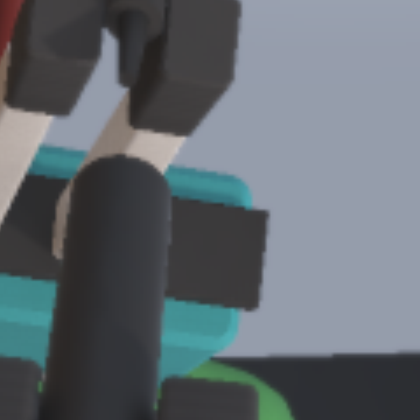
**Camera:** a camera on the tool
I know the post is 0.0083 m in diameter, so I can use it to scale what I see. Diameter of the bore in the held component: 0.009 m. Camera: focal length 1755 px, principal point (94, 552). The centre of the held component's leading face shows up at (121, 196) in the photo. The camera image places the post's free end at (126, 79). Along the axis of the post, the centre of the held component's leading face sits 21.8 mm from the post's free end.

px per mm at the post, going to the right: 8.2
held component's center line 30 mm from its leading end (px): (102, 364)
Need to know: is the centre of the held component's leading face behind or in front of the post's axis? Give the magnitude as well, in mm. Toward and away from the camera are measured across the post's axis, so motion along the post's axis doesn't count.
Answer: in front, 2.1 mm
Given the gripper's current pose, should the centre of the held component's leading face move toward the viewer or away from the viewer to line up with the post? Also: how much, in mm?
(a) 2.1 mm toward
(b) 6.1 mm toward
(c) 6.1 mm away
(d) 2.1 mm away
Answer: d
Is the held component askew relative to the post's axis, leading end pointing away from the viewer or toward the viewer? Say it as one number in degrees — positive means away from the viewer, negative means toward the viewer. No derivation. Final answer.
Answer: 11
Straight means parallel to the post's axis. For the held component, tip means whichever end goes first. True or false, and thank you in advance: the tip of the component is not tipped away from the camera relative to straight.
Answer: False
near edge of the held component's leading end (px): (126, 153)
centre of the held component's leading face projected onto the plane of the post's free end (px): (136, 67)
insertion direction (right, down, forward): [0.09, -0.83, 0.55]
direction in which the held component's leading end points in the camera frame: [0.07, -0.72, 0.69]
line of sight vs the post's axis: 42°
